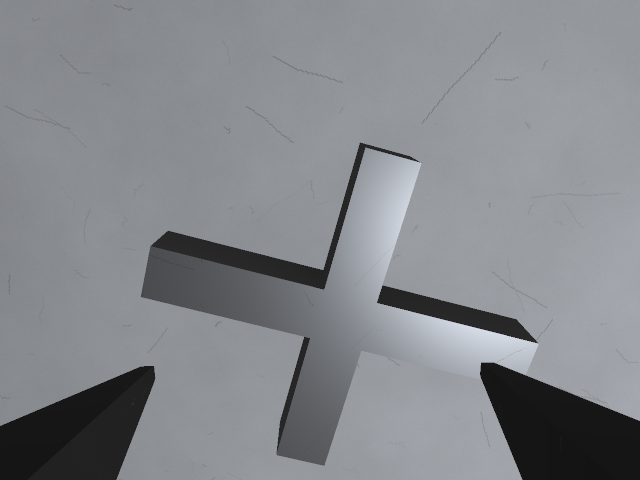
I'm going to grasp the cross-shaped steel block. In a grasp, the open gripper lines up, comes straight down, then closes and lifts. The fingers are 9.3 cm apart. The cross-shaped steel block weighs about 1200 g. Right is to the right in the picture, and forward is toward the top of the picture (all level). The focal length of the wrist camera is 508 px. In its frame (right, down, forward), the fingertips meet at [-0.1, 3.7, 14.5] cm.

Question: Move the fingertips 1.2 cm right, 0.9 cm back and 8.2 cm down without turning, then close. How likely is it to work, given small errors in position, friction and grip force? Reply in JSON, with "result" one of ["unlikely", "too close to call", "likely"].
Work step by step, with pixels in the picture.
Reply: Open fingertips: [238, 296] and [447, 294]
Their height above the table: 0.6 cm
Way in: a finger hits the cross-shaped steel block at [227, 317].
Answer: {"result": "unlikely"}

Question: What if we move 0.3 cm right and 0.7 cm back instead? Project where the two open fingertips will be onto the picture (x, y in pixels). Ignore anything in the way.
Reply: [167, 393] and [489, 389]

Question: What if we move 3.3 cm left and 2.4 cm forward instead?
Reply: [24, 295] and [366, 291]

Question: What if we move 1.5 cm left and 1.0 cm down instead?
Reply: [115, 356] and [422, 353]

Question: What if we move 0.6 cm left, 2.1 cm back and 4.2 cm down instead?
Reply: [177, 363] and [424, 361]
